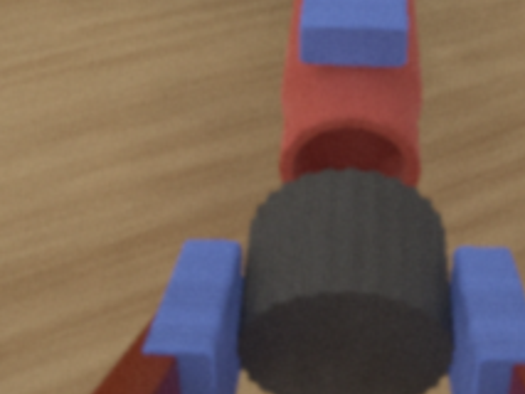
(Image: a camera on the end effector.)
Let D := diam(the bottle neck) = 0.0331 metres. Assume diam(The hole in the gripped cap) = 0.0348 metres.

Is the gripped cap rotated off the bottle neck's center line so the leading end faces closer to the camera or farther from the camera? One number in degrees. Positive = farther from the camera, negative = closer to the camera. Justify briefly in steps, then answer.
If it were straight, the gripped cap would be seen about 45° from end-on
It's seen about 48° from end-on
Its back end leans 48 - 45 = 3° farther from the camera, so its leading end points closer to the camera
So: -3
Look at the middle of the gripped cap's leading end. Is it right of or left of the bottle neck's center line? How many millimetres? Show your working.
Leading end at [347, 239], bottle neck at [349, 173]
Gap along the axis ≈ 29.8 mm
Pushed straight on, it lands at [349, 145]
Its miss has a component of 0.8 px left
Scale that way ≈ 4.39 px/mm
Offset = 0.8 / 4.39 = 0.2 mm
So: left, 0.2 mm
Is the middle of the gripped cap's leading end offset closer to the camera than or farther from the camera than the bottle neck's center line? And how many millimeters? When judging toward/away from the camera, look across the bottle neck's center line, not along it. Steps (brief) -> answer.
Leading end at [347, 239], bottle neck at [349, 173]
Gap along the axis ≈ 29.8 mm
Pushed straight on, it lands at [349, 145]
Its miss has a component of 27.5 px closer to the camera
Scale that way ≈ 3.36 px/mm
Offset = 27.5 / 3.36 = 8.2 mm
So: closer, 8.2 mm
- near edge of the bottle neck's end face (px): [351, 118]
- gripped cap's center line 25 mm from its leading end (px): [345, 342]
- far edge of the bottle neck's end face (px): [348, 222]
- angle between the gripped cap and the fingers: 22°
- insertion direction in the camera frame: [-0.01, -0.66, 0.75]
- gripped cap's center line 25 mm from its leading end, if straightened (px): [344, 338]
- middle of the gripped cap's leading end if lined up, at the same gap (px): [347, 267]
